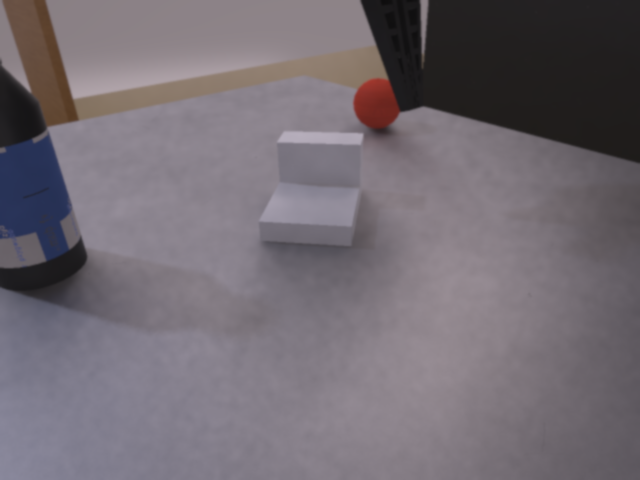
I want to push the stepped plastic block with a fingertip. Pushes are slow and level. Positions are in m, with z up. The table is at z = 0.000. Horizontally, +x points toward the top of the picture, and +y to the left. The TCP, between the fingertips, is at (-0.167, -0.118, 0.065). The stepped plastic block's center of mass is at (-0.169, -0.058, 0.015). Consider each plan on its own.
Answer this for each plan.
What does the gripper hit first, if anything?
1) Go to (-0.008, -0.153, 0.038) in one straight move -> Nothing
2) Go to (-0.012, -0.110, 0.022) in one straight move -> The ball
